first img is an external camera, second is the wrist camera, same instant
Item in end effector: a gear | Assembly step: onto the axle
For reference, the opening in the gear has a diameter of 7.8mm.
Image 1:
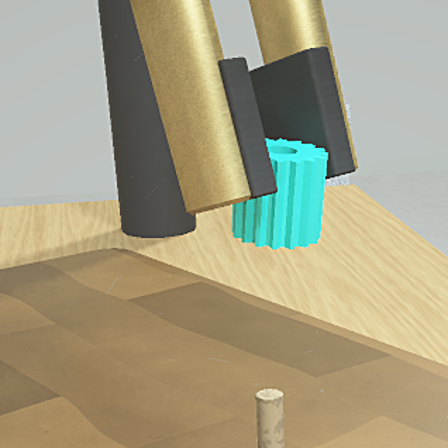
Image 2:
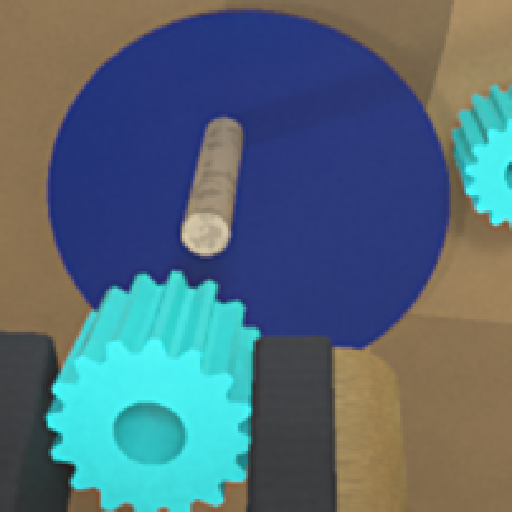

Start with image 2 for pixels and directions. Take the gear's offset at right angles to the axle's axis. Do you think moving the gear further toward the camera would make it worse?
Yes

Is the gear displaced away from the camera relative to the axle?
No

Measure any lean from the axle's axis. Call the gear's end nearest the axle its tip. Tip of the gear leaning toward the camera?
No

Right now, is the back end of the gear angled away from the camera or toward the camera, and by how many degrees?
Toward the camera, 6.4 degrees

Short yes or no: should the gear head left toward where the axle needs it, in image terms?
No

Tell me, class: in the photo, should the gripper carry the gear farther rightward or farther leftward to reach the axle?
It should carry it farther rightward.

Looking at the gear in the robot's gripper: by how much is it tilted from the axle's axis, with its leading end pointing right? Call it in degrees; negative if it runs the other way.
+1.6

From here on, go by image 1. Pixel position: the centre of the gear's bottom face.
[275, 234]

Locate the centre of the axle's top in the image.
[269, 394]

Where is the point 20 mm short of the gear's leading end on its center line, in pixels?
[281, 152]

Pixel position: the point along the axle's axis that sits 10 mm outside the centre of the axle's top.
[268, 359]

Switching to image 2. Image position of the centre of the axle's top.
[205, 234]

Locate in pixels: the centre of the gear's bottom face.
[171, 356]

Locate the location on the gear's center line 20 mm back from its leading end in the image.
[150, 431]

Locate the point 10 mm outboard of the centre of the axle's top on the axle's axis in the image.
[200, 261]

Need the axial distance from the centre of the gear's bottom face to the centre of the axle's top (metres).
0.044 m

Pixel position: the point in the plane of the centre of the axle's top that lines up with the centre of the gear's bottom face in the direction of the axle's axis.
[201, 214]

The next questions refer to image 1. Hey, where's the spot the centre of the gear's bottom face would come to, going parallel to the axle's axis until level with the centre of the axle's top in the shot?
[280, 396]

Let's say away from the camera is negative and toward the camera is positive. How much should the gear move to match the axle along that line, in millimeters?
-2 mm
